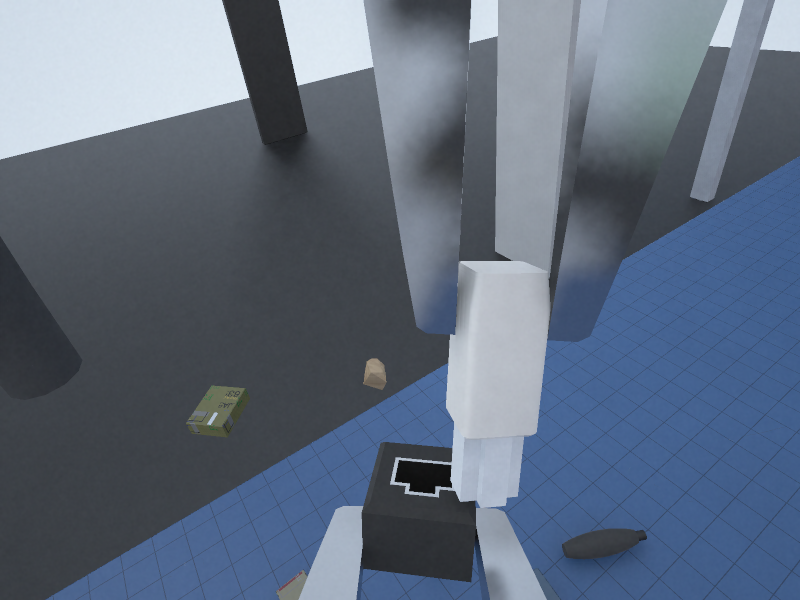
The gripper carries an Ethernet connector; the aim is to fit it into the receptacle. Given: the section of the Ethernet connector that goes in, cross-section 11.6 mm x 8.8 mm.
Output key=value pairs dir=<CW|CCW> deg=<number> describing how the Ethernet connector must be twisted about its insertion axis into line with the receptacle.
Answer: dir=CW deg=17.3

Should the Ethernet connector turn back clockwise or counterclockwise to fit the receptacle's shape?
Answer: clockwise

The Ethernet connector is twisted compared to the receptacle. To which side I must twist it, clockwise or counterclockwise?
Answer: Clockwise

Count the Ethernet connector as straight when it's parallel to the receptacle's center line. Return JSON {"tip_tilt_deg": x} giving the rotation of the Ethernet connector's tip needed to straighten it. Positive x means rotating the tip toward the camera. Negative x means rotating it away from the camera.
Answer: {"tip_tilt_deg": -6.4}

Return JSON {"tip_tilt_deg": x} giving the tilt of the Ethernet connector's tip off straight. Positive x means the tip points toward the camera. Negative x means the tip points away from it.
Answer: {"tip_tilt_deg": 6.4}

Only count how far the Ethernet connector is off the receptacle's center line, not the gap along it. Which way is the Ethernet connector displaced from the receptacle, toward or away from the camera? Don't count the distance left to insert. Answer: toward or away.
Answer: toward

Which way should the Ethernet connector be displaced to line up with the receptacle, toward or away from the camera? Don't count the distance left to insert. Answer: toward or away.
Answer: away

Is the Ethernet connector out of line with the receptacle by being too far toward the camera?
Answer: Yes

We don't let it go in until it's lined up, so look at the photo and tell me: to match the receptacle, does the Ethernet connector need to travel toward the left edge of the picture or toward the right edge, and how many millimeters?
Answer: Toward the left edge, 12.2 mm
